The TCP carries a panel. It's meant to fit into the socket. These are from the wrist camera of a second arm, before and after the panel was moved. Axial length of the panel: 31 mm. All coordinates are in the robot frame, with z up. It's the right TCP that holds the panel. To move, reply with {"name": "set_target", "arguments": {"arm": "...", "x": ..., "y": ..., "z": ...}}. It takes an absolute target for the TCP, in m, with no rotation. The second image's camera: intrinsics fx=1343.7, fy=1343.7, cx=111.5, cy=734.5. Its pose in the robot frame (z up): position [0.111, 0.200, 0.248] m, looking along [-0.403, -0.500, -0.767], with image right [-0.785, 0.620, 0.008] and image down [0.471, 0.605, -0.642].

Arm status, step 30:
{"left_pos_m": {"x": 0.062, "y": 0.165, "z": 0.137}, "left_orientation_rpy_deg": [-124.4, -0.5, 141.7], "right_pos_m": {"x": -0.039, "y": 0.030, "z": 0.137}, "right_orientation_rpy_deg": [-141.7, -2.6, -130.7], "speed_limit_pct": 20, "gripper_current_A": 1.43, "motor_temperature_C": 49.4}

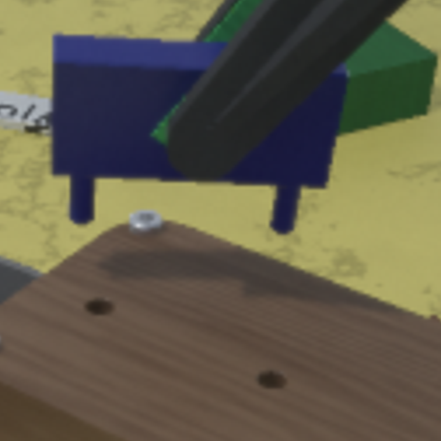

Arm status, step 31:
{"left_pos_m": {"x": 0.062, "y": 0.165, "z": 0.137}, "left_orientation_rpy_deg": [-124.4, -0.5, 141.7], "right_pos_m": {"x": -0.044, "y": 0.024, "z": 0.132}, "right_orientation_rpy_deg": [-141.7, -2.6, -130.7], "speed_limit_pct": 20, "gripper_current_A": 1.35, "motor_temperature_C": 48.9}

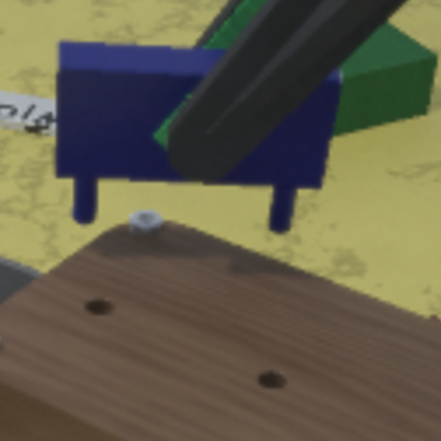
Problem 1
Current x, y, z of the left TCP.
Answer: {"x": 0.062, "y": 0.165, "z": 0.137}
